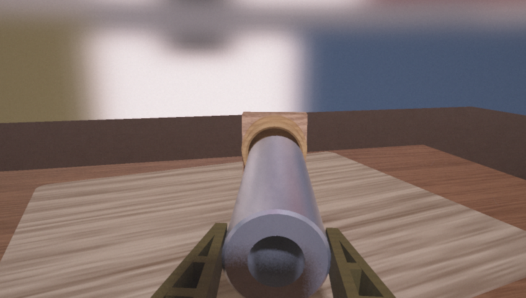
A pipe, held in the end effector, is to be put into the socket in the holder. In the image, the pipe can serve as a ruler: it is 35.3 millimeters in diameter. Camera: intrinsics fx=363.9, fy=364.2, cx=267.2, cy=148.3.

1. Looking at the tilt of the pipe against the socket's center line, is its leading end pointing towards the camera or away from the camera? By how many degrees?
0°
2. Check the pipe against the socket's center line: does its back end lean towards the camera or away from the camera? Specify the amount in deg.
0°
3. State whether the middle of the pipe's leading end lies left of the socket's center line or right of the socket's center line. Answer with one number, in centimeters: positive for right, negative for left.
0.1
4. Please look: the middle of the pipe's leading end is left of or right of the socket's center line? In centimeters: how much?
0.1 cm right
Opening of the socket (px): (274, 154)
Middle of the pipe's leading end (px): (275, 163)
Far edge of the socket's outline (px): (274, 179)
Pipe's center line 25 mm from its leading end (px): (275, 176)
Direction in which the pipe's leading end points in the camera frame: [0.02, -0.24, 0.97]
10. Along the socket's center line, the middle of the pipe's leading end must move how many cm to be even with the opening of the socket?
Hard to tell from this far: probably 0.1 to 2.7 cm. A closer look would settle it.
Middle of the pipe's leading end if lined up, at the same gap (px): (274, 163)
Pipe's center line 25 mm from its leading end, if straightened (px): (275, 176)
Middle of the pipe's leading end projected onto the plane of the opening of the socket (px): (275, 155)
